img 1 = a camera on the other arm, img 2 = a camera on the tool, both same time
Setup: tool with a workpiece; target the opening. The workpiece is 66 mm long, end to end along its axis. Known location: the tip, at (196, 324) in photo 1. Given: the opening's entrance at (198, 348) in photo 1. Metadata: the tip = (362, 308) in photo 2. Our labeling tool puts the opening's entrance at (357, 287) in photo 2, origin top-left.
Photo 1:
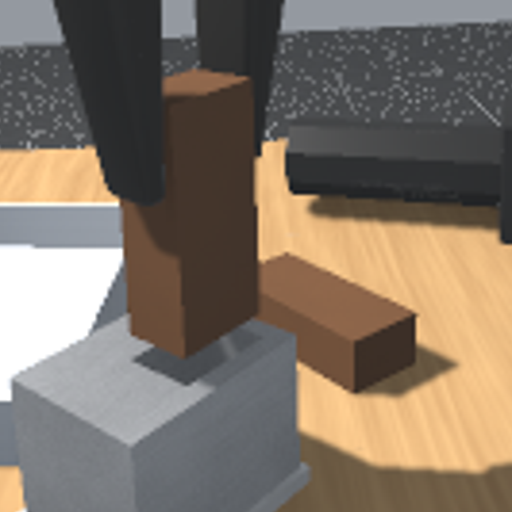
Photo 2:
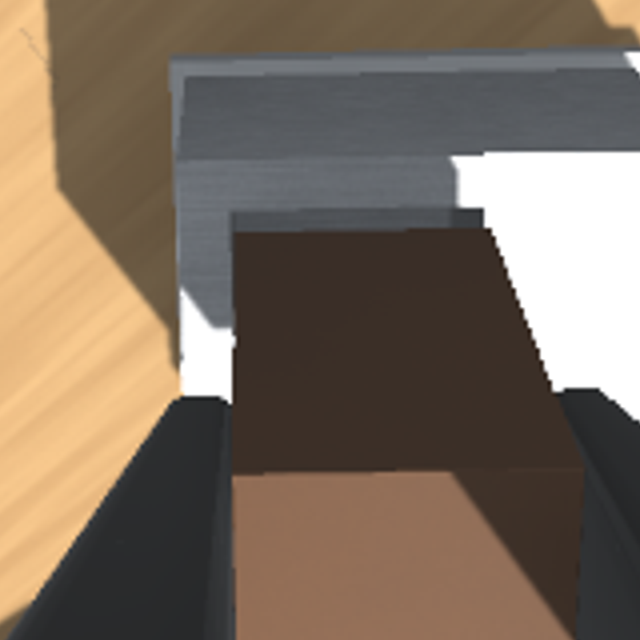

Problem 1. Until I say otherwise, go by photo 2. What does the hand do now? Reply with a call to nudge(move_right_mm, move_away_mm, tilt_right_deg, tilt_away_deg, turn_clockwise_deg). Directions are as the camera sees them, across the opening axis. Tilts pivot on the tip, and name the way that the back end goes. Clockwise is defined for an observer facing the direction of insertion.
nudge(-0.1, 0.0, 0, 0, 0)
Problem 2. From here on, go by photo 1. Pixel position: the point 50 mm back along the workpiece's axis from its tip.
(186, 146)
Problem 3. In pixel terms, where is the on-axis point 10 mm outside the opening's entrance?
(196, 314)
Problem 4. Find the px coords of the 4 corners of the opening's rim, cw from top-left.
(130, 359), (207, 315), (263, 337), (187, 386)
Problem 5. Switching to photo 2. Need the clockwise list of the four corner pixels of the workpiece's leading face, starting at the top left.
(234, 232), (491, 227), (486, 382), (237, 387)
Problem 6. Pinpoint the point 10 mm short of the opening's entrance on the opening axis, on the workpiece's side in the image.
(362, 316)
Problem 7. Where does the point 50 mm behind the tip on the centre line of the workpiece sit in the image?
(393, 493)
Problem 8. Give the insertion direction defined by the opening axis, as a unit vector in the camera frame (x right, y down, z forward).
[0.00, -0.40, 0.92]
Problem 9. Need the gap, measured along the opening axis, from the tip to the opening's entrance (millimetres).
7.3 mm
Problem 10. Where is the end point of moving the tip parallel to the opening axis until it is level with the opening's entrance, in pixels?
(358, 287)
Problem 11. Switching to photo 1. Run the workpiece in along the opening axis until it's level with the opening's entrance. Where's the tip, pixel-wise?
(197, 348)
